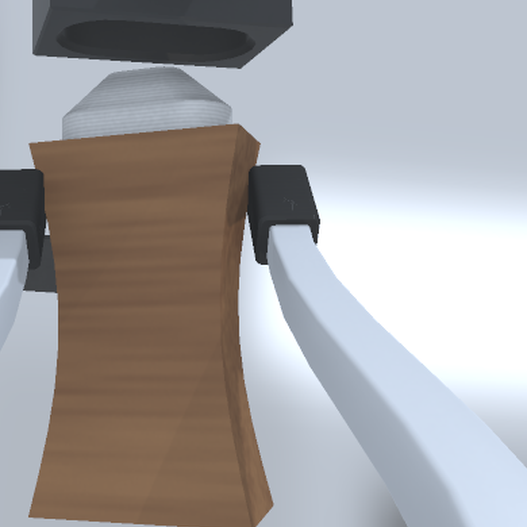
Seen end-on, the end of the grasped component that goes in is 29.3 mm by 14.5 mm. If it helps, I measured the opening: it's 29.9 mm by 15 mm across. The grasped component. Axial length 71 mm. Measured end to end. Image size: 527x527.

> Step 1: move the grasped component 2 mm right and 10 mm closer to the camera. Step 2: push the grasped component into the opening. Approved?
No. Twist the grasped component 34 degrees clockwise, as seen from its back end. Then make that move, and slide it straight in.
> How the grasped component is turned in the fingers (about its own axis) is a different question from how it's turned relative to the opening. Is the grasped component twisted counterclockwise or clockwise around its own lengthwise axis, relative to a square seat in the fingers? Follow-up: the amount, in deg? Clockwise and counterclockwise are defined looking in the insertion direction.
19 degrees counterclockwise
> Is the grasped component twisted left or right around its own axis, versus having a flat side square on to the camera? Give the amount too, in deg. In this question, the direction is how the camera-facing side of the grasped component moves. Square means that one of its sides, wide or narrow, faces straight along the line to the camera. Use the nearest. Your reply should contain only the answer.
19 degrees left
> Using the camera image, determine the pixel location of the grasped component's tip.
[145, 74]
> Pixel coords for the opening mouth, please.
[157, 42]
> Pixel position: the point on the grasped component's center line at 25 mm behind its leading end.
[147, 221]
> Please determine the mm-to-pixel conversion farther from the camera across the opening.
2.1
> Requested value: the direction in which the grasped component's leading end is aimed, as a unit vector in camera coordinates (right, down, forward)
[-0.02, -0.99, 0.13]
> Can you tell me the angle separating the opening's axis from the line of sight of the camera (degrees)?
71
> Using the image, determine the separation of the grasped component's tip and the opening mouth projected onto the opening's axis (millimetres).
2
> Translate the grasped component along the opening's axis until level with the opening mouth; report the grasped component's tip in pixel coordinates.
[144, 62]
